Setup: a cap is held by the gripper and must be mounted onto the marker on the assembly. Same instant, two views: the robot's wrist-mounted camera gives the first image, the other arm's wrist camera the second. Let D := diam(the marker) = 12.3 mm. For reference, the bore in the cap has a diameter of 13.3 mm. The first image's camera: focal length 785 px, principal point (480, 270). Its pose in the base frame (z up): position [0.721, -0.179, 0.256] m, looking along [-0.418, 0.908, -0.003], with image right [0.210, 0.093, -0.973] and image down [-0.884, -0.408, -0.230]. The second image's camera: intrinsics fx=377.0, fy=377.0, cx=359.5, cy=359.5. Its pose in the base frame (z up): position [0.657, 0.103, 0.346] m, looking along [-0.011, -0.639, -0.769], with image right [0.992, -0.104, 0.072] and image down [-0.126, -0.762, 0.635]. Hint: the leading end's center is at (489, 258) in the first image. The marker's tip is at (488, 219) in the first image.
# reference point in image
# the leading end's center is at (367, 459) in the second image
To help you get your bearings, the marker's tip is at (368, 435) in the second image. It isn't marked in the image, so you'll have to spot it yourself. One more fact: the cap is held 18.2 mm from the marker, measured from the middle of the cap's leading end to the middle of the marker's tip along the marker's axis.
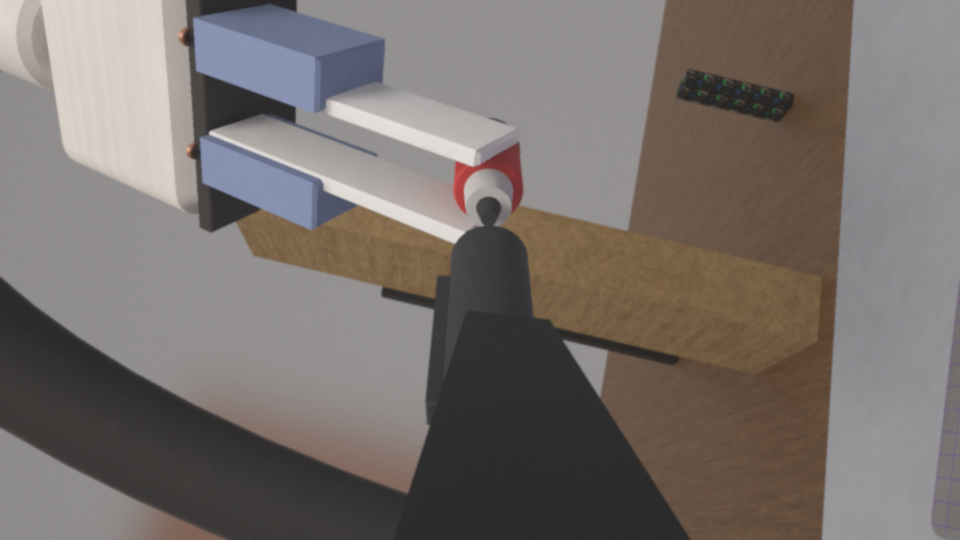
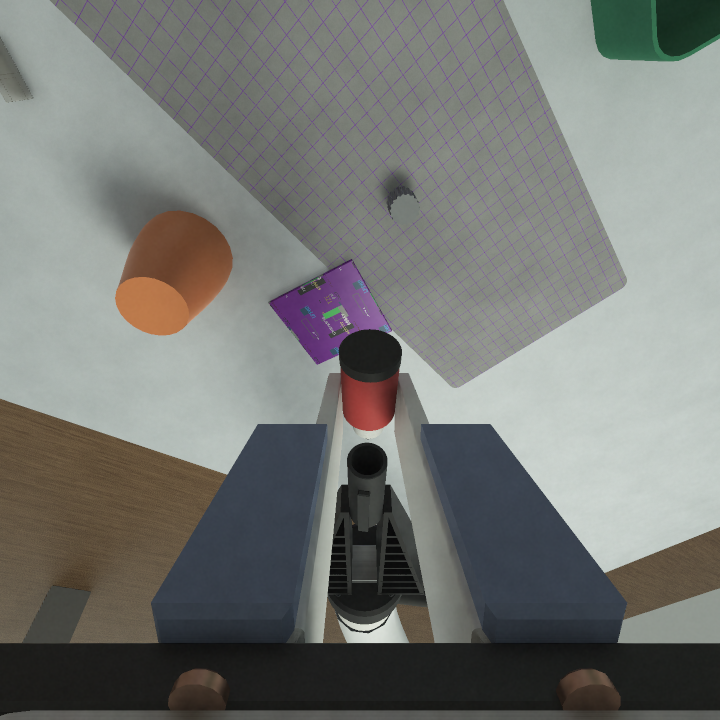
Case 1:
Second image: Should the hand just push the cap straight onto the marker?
Yes. It's lined up and straight, so guide it straight on.
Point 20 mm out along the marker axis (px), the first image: (489, 262)
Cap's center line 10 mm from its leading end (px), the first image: (489, 283)
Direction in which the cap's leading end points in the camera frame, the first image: [0.00, -0.51, 0.86]
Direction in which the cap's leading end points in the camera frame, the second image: [0.00, -0.69, -0.72]
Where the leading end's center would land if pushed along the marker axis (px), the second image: (368, 435)
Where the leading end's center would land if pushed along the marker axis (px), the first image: (488, 219)
